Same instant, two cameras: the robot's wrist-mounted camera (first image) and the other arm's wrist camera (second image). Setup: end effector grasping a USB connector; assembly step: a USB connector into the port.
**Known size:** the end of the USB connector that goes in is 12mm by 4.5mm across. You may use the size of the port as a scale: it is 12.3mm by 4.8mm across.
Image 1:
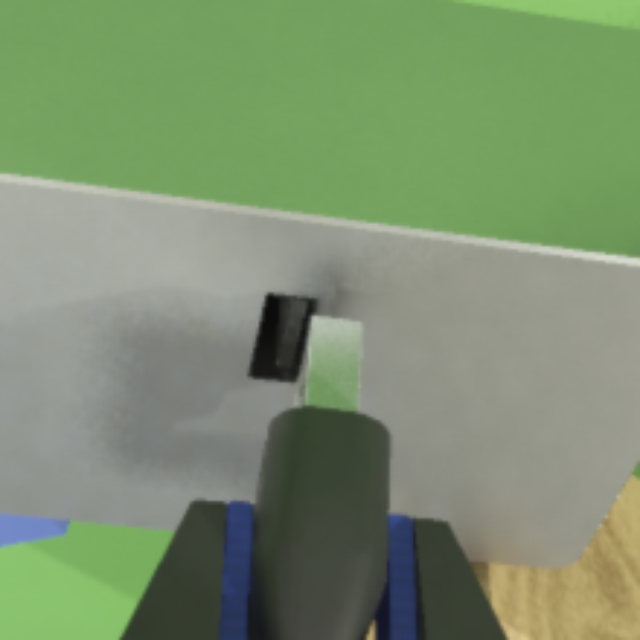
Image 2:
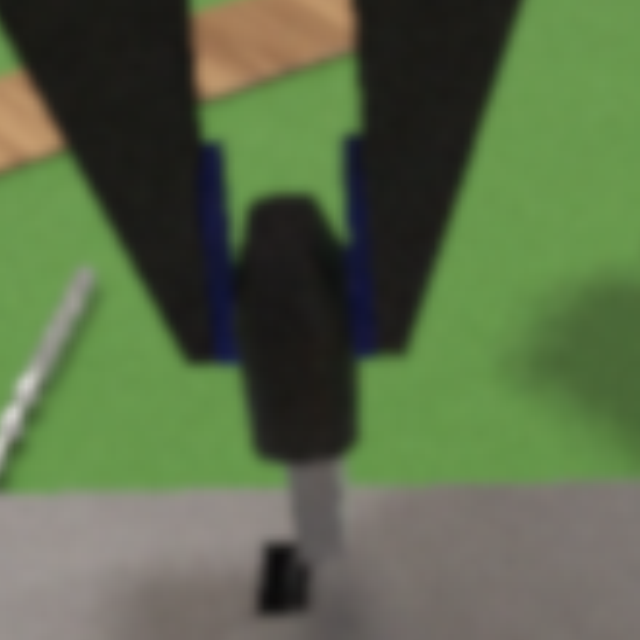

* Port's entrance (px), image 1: (282, 339)
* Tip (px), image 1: (328, 360)
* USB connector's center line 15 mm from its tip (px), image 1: (317, 503)
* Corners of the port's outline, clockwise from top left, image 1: (265, 292), (319, 298), (297, 383), (246, 378)
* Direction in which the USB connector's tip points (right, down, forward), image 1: [0.06, -0.69, 0.72]
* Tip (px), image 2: (324, 525)
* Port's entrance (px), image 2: (284, 577)
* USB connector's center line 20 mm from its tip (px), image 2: (296, 334)
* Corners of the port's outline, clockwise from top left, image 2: (263, 541), (314, 540), (306, 614), (253, 616)
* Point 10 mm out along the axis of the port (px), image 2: (276, 485)
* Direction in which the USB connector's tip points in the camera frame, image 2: [0.11, 0.74, 0.67]
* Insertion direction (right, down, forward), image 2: [0.05, 0.74, 0.67]
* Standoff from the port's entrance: 4 mm
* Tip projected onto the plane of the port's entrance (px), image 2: (327, 561)
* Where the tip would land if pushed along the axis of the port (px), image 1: (328, 327)
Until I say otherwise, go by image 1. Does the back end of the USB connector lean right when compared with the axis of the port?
No
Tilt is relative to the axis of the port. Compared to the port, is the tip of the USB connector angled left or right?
Right.
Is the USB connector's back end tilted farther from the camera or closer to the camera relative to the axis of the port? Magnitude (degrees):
0°
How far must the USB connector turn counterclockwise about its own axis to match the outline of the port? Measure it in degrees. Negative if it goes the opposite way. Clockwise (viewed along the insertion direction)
-2
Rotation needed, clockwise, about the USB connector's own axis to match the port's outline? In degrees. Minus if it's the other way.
2
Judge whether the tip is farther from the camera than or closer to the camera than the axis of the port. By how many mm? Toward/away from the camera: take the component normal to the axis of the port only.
2 mm closer
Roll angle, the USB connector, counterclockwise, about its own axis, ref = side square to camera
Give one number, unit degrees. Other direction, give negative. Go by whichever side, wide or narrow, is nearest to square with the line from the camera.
-5
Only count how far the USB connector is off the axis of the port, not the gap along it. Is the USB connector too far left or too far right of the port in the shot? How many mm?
Right, 4 mm
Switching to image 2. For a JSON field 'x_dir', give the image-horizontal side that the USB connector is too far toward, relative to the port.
right
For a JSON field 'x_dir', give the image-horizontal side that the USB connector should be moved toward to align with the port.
left
